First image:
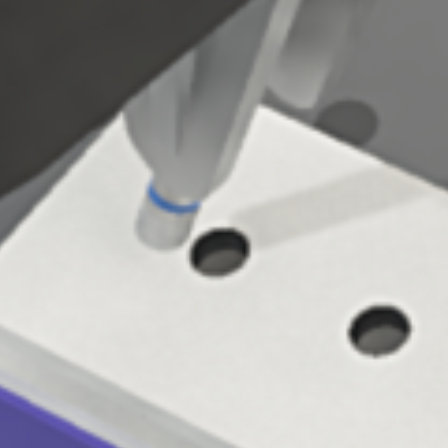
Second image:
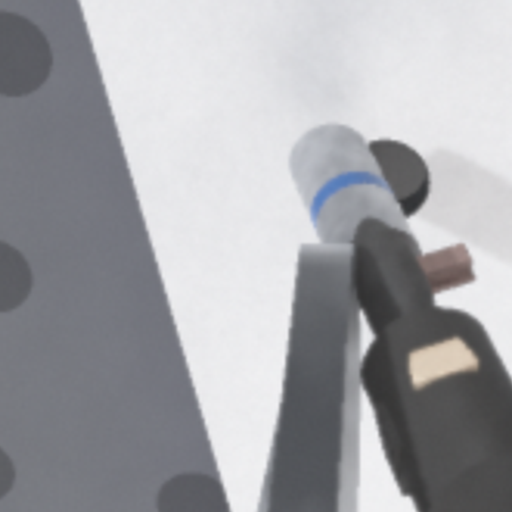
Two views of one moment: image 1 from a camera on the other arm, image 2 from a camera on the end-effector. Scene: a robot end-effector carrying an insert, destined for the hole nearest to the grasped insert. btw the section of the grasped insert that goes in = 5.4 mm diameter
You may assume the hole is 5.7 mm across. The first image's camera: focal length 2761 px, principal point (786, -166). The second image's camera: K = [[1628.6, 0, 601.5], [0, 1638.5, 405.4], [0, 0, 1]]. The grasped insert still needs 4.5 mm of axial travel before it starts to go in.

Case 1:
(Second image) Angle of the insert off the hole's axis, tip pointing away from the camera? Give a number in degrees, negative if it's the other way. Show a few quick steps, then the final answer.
Tip at (328, 157)
30 mm back along its center line: (473, 458)
If it were straight, that would be at (293, 366)
The difference has a component of 91.8 px away from the camera
At about 17.25 px/mm, that's 91.8 / 17.25 = 5.3 mm
Its tail end leans asin(5.3 / 30) = 10° that way, so its tip points toward the camera
Answer: -10
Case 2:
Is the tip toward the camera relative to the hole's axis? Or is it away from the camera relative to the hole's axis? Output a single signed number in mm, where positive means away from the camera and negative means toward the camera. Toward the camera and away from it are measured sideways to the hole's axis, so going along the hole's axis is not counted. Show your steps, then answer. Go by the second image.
The second image: tip at (328, 157), hole at (386, 181)
The first image: tip at (161, 230), hole at (219, 252)
Let g be the gap along the axis, d the offset away from the second image's camera, and s the offset to the right in the second image
s ≈ -4.0 mm
In the second image it looks -1.2 mm out along the axis: 0.35 g + 0.93 d + 0.05 s = -1.2
In the first image it looks 3.4 mm out along the axis: 0.6 g - 0.73 d + 0.33 s = 3.4
Solving: g = 4.5 mm, d = -2.8 mm
Answer: -2.8
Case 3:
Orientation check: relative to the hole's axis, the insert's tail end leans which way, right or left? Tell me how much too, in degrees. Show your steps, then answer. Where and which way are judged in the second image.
Tip at (328, 157)
30 mm back along its center line: (473, 458)
If it were straight, that would be at (293, 366)
The difference has a component of 191.3 px right
At about 19.67 px/mm, that's 191.3 / 19.67 = 9.7 mm
Its tail end leans asin(9.7 / 30) = 19° that way, so its tip points left
Answer: right, 19 degrees
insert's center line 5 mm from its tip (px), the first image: (173, 198)
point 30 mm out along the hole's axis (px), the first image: (172, 56)
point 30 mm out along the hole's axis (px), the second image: (371, 383)
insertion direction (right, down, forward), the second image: [-0.09, -0.47, 0.88]
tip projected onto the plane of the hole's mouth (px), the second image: (331, 135)
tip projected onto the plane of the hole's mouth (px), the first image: (168, 258)
